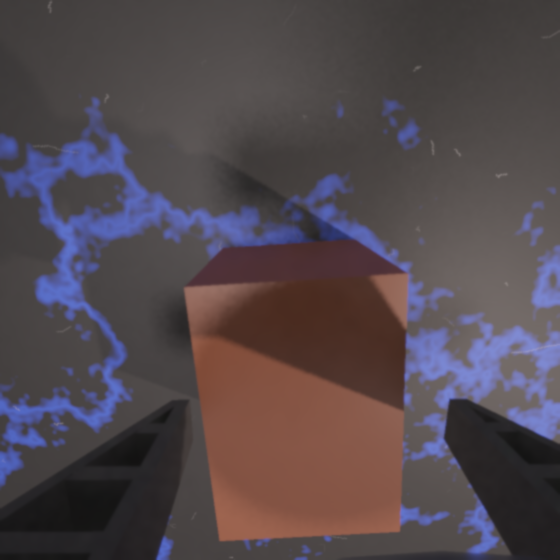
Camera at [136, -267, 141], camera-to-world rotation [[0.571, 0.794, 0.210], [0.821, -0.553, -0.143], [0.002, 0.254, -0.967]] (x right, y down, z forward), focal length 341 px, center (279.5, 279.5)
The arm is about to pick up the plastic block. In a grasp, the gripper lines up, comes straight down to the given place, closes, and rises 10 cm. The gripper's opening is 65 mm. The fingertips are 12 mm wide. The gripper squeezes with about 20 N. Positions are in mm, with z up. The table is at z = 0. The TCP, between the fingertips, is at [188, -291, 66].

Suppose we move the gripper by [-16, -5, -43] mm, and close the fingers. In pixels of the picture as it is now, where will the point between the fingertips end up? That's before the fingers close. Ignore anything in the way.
[269, 319]

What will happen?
A finger hits the plastic block on the way in.

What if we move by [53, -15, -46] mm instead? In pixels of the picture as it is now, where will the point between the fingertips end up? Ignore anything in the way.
[346, 455]

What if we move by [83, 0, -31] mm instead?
[424, 516]

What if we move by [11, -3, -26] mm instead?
[320, 397]

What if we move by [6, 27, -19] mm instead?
[397, 349]
